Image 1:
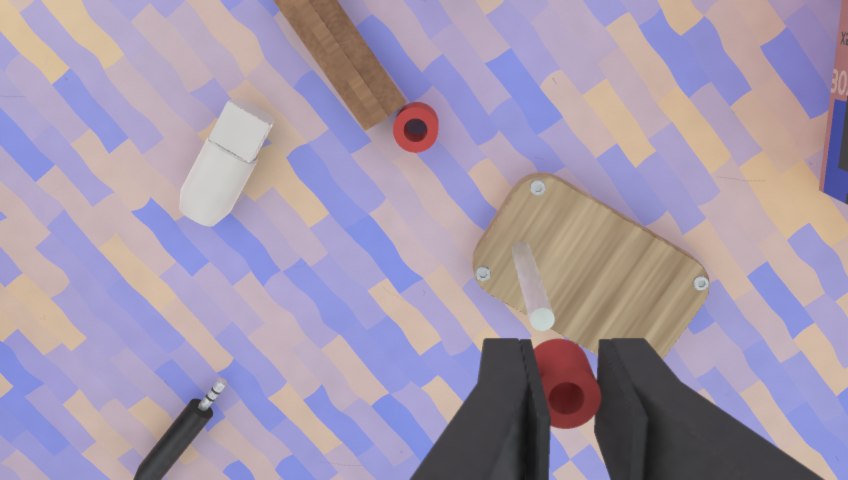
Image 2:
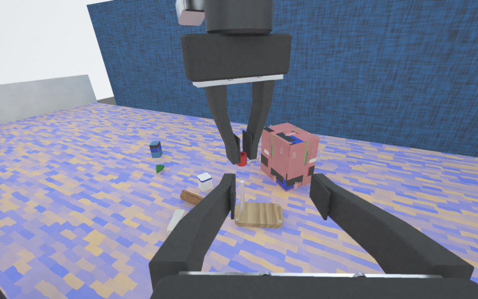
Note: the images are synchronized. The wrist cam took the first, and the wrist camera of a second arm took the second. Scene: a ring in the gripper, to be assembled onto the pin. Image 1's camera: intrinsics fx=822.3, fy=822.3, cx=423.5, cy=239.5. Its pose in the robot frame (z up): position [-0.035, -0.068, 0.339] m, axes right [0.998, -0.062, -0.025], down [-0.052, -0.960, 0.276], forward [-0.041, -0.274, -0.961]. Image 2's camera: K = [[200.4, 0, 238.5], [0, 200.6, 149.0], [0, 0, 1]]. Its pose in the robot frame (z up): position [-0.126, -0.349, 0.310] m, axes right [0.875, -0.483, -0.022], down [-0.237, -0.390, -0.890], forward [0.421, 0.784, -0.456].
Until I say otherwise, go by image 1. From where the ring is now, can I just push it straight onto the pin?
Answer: Yes. It's lined up and straight, so push it straight on.
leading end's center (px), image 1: [557, 367]
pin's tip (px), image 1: [542, 319]
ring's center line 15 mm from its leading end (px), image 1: [566, 398]
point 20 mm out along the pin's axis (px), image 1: [552, 351]
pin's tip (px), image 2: [242, 181]
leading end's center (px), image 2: [241, 163]
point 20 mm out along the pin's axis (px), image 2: [241, 169]
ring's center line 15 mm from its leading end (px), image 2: [241, 154]
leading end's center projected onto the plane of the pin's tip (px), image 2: [242, 181]
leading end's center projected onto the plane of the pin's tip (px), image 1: [542, 319]
